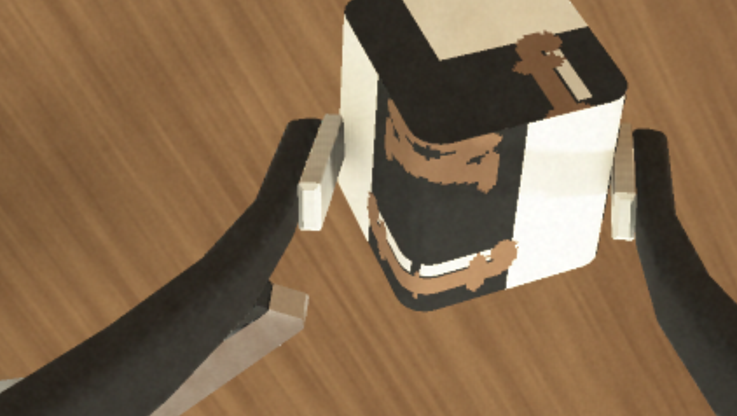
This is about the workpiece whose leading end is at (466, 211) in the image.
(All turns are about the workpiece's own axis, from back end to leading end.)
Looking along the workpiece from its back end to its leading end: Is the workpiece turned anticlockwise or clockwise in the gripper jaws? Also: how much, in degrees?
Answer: anticlockwise, 27.3°
